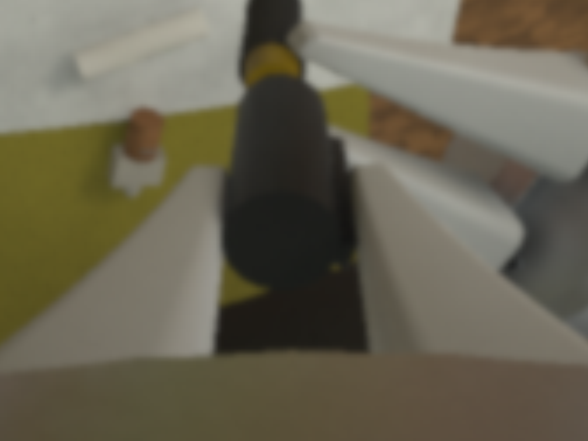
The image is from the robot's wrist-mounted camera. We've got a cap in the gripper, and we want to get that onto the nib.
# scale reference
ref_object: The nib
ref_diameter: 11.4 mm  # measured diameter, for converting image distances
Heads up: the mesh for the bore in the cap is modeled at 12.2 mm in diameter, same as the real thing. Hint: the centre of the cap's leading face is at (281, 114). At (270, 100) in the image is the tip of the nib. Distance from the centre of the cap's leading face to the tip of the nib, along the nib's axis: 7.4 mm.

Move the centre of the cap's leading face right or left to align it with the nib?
Left

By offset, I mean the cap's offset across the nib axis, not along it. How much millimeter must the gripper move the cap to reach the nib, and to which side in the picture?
2.0 mm to the left

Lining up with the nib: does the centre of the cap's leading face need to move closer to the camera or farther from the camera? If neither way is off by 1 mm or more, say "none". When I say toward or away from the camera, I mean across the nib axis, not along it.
none

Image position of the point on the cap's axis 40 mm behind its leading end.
(281, 222)

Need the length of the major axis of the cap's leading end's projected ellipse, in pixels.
89 px

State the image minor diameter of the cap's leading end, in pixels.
80 px

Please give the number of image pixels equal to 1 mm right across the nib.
5.4

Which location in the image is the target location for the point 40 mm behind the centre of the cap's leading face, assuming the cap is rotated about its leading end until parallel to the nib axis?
(281, 222)

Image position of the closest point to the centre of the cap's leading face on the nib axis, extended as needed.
(270, 115)

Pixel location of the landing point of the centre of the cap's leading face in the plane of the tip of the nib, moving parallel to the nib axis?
(281, 99)
